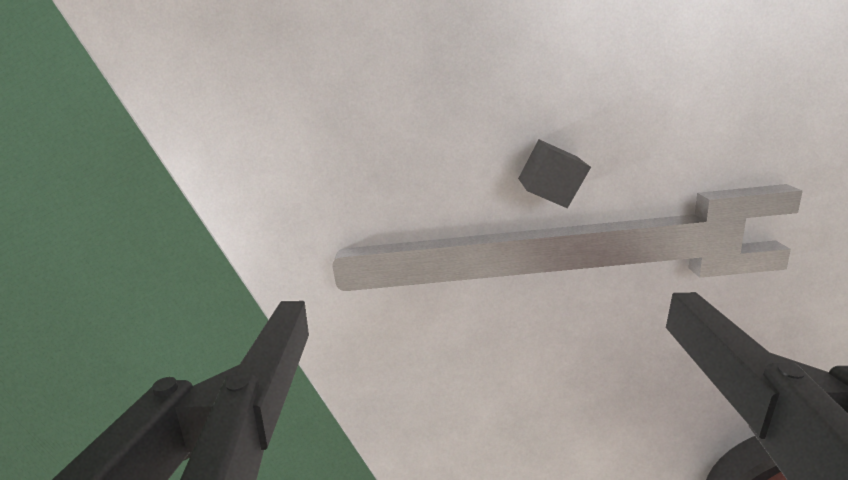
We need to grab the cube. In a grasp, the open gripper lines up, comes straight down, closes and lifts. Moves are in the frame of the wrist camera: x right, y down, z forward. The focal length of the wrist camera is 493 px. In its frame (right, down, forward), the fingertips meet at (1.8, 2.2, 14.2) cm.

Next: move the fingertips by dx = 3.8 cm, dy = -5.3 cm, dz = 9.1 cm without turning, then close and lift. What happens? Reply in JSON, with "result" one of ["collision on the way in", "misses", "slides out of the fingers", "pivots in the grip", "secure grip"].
{"result": "secure grip"}

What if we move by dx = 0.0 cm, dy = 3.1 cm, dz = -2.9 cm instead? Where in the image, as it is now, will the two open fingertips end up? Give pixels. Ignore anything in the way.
(277, 474) and (730, 464)

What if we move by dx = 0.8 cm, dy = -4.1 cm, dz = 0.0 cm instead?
(334, 175) and (696, 167)
